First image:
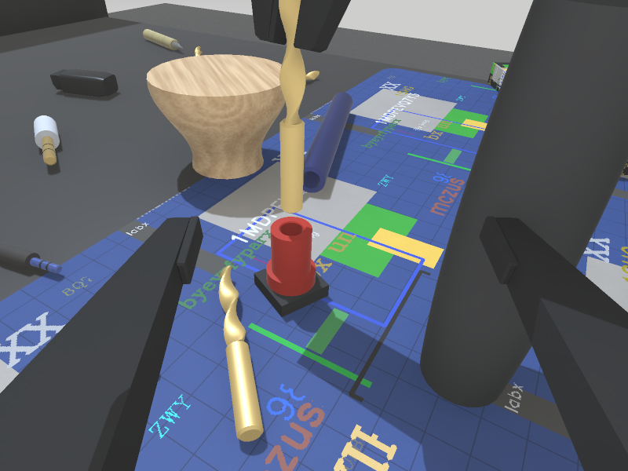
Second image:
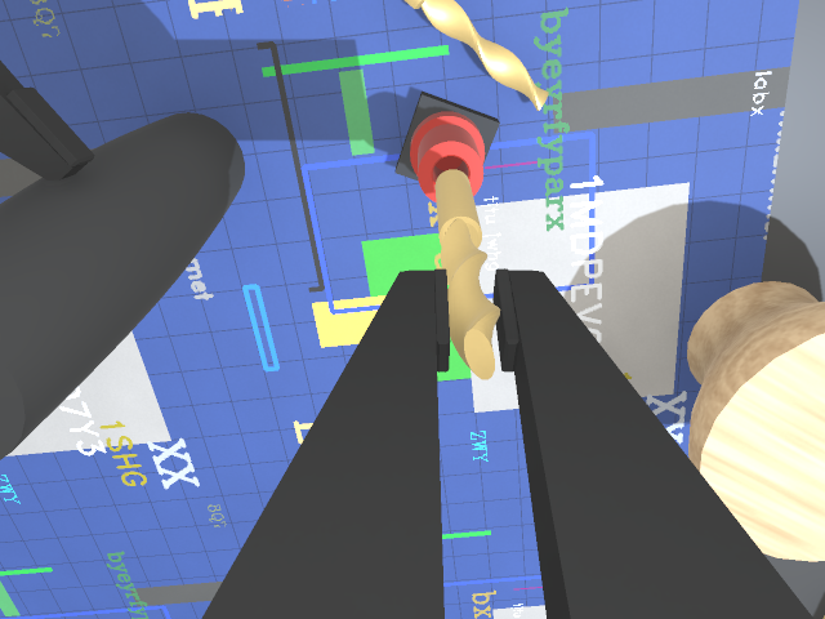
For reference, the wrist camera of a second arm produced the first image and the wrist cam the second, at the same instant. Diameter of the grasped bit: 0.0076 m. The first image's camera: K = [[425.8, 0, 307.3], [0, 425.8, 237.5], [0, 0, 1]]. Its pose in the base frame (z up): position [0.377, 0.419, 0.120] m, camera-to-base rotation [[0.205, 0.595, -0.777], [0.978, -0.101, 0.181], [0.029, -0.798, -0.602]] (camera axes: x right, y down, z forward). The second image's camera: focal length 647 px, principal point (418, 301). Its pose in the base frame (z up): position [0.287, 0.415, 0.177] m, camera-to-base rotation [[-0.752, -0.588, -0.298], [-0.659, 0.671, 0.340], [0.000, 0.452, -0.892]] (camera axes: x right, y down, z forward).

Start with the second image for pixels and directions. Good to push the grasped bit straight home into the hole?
Yes. It's lined up and straight, so push it straight in.
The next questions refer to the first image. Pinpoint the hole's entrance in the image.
(291, 228)
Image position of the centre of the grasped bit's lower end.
(291, 208)
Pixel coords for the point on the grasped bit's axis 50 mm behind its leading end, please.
(292, 57)
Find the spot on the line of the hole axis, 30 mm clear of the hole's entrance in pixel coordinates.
(291, 152)
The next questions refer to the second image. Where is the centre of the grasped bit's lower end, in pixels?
(452, 185)
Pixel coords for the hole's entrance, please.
(450, 174)
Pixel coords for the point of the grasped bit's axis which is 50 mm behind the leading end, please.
(468, 283)
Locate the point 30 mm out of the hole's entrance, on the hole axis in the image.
(457, 218)
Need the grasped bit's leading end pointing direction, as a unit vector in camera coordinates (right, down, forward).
[0.00, -0.45, 0.89]
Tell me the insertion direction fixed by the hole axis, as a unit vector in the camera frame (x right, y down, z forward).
[0.00, -0.45, 0.89]
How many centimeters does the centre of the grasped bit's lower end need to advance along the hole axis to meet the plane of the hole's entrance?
0.85 cm
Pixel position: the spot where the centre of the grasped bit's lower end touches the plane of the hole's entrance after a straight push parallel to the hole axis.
(450, 174)
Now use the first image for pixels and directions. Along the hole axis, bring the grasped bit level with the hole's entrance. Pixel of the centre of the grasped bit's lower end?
(291, 228)
